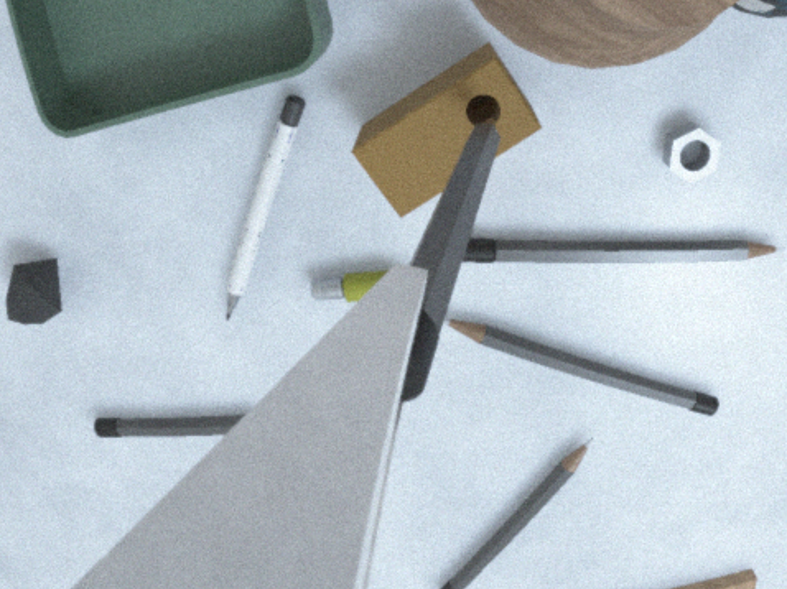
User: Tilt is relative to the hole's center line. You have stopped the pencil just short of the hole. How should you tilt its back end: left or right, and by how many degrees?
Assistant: Right, 10°
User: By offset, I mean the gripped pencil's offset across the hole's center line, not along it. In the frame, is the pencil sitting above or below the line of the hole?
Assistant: Below
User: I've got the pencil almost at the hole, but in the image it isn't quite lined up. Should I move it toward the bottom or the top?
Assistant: top
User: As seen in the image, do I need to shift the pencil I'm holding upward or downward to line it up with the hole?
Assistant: upward
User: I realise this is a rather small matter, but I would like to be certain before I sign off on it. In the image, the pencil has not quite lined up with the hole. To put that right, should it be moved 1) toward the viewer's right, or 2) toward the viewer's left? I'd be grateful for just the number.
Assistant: 2
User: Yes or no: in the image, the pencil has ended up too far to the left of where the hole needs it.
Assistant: No
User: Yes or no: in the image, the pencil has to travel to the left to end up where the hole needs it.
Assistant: Yes
